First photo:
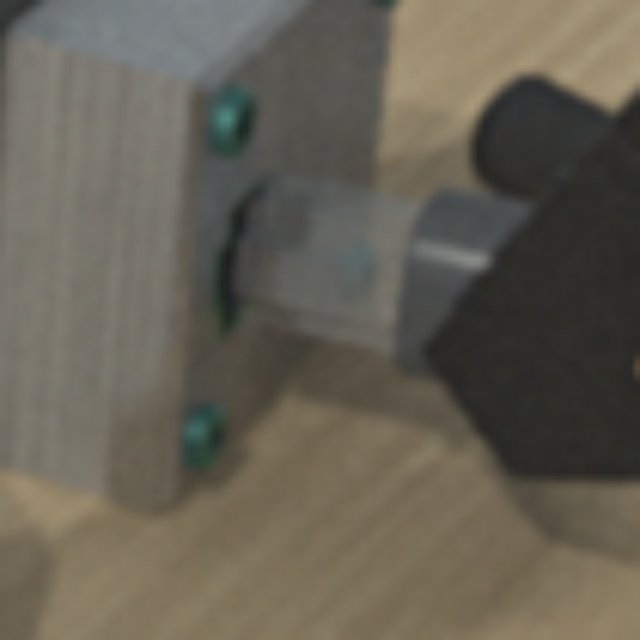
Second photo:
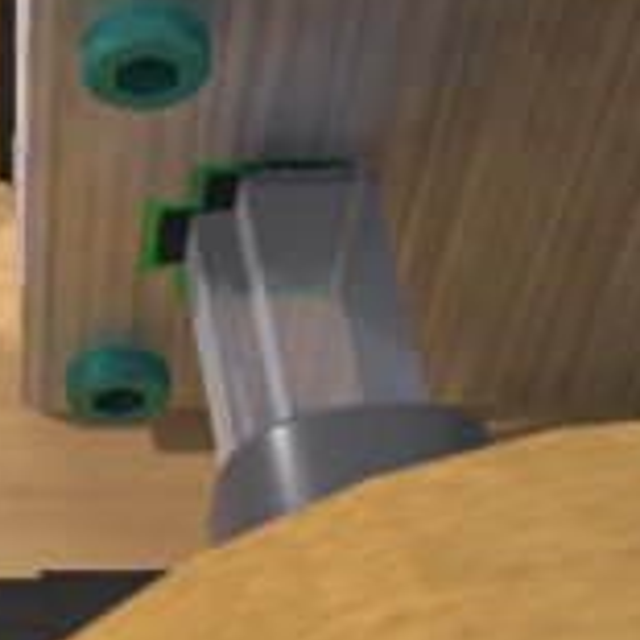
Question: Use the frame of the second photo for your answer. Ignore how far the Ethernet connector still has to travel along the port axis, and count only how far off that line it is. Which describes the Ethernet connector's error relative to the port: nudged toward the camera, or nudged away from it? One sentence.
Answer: It's nudged toward the camera.

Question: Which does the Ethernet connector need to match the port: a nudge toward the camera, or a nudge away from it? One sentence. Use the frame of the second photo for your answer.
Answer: It needs a nudge away from the camera.

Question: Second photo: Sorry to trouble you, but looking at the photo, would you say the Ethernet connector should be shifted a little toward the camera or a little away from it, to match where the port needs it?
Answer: away

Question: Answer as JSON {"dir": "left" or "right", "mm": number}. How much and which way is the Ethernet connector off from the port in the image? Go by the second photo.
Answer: {"dir": "right", "mm": 1.5}

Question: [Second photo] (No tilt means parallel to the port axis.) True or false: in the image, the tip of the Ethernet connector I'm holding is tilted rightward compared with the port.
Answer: False
